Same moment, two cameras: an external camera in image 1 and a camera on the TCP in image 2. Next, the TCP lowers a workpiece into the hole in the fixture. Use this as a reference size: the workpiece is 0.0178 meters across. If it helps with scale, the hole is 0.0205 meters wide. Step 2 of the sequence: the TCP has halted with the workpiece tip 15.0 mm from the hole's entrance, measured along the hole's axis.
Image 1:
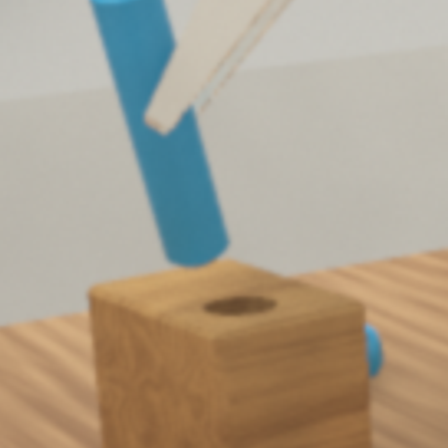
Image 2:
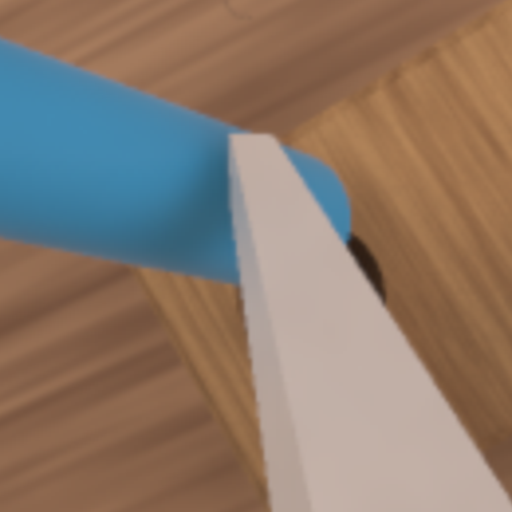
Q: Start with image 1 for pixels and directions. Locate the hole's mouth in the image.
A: (239, 305)
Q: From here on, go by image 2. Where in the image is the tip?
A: (292, 224)
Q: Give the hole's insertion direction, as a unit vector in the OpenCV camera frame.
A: [0.31, 0.08, 0.95]
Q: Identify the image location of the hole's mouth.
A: (308, 293)
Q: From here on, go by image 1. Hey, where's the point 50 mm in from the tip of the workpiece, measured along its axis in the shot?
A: (152, 90)
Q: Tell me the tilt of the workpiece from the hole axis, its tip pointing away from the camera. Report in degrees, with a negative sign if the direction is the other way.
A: 19.2
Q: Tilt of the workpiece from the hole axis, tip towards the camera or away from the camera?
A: Away
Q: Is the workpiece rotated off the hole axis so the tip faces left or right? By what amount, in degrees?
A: Right, 9.3°
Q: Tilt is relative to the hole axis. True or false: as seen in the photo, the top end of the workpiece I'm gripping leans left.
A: True
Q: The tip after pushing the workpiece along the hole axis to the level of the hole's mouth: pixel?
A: (203, 308)
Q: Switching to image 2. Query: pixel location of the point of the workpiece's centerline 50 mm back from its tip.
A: (48, 153)
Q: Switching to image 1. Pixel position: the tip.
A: (198, 253)
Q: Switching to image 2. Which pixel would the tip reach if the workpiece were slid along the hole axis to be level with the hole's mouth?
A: (309, 221)
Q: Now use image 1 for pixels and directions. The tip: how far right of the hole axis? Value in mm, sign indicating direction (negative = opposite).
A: -9.8
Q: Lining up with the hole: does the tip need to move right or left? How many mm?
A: Right, 9.8 mm
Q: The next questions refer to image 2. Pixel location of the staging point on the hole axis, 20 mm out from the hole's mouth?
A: (285, 306)
